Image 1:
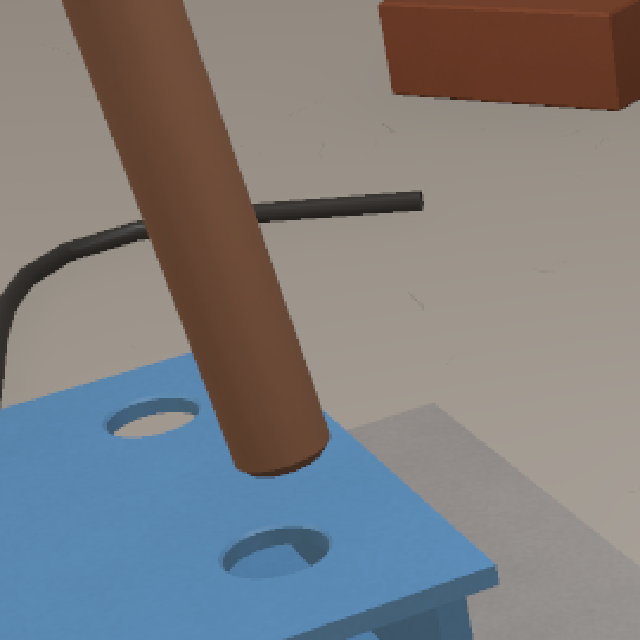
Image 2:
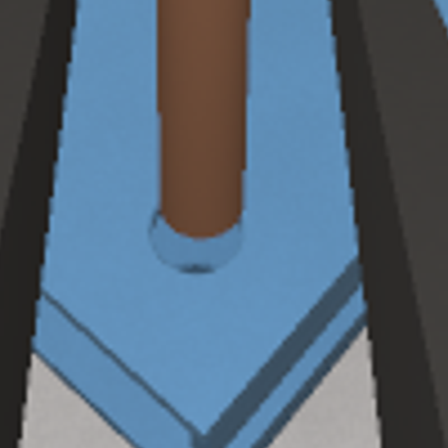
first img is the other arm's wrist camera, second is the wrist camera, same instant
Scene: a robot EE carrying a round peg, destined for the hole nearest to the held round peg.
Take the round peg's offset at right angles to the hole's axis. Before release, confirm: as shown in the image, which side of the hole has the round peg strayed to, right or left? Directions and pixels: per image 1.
Right
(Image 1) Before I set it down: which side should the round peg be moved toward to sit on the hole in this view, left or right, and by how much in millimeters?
Left, 2.7 millimeters
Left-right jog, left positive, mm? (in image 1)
2.7 mm
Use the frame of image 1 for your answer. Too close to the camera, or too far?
Too close.
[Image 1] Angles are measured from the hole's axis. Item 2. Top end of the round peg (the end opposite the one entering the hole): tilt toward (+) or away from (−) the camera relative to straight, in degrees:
-5°
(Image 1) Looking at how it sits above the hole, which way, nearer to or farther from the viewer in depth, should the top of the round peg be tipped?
Toward the viewer
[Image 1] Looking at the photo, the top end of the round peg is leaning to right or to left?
left
